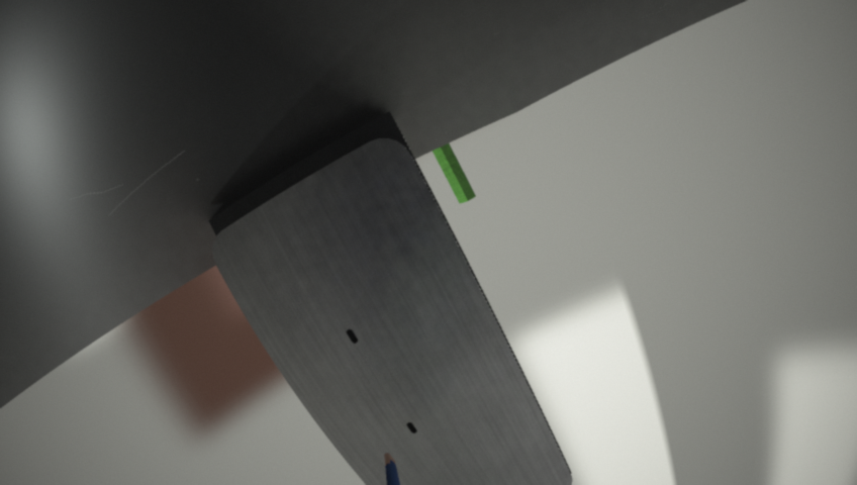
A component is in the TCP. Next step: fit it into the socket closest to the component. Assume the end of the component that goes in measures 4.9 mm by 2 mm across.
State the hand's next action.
Tilt the component's rear end 7° to the left and 16° away from the viewer, pivoting on its leading end. Roll it 3° clockwise, as seen from its rear end. Move the component 6.3 mm to the right and 3.8 mm toward the viewer. Then guide it straight in.

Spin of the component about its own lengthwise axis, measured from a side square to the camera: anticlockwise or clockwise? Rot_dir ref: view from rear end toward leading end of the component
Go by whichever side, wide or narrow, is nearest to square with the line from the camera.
Anticlockwise

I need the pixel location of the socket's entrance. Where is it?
[411, 427]

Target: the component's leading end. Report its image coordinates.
[389, 458]

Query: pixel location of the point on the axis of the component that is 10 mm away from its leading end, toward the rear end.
[391, 472]

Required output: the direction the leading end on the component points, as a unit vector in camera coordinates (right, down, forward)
[-0.15, 0.10, 0.98]

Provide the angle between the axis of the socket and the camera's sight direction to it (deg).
37°

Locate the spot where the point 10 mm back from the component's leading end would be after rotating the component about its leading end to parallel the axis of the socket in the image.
[386, 479]

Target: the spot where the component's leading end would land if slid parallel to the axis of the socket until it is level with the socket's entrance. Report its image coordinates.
[392, 434]
